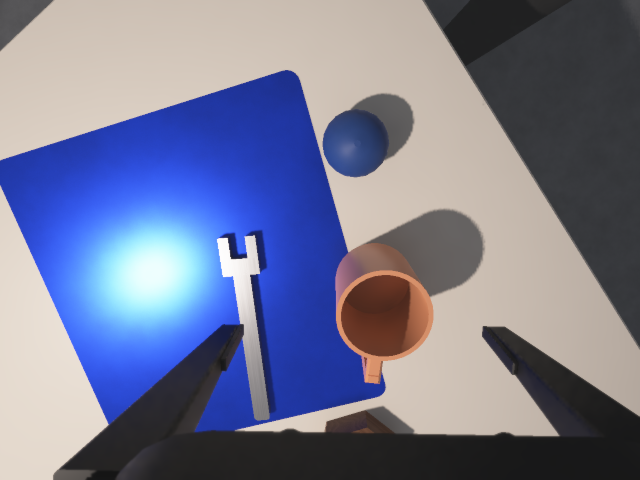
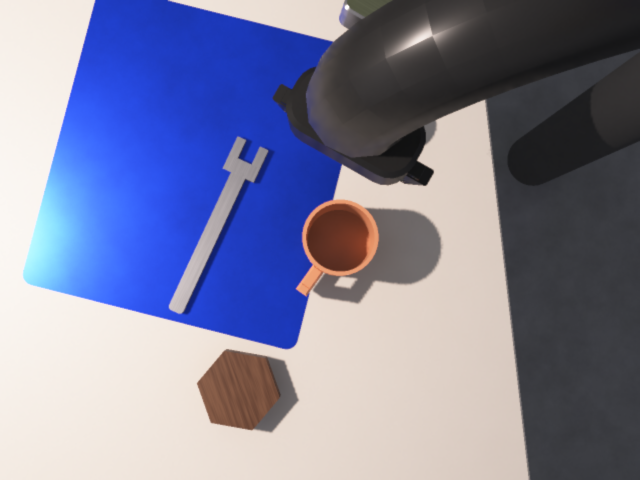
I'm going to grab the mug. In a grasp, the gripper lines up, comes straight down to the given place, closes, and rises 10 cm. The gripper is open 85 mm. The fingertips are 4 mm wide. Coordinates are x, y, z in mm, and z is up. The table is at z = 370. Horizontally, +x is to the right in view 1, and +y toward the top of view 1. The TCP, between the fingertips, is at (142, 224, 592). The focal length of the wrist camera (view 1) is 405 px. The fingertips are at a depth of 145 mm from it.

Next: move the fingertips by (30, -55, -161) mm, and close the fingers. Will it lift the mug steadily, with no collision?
Yes.
